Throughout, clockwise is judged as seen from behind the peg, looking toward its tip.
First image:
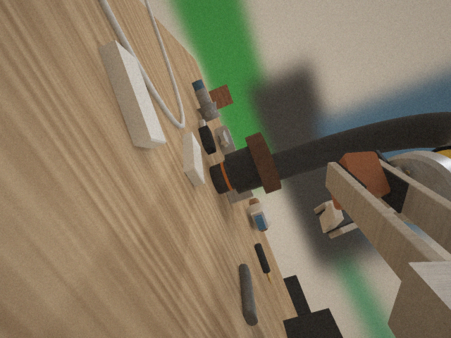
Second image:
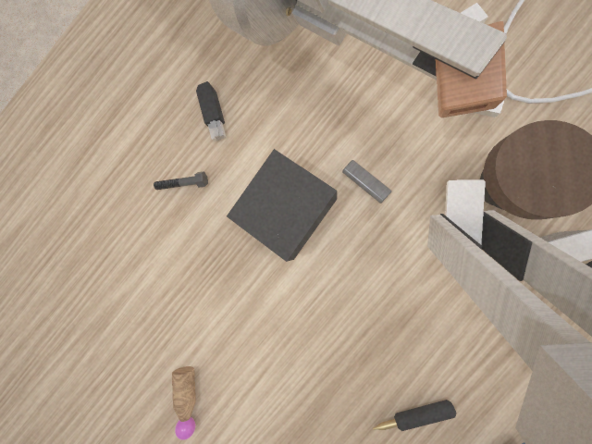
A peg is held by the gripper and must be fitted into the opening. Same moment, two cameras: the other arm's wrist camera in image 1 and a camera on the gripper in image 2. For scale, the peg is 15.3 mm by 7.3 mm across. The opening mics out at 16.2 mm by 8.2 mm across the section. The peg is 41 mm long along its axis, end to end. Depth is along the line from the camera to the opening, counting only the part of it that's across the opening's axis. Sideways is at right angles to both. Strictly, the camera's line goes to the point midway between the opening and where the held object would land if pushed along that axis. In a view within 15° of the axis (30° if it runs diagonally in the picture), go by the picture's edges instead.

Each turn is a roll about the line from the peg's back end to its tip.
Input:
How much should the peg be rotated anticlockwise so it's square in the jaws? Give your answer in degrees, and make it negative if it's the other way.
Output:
-19
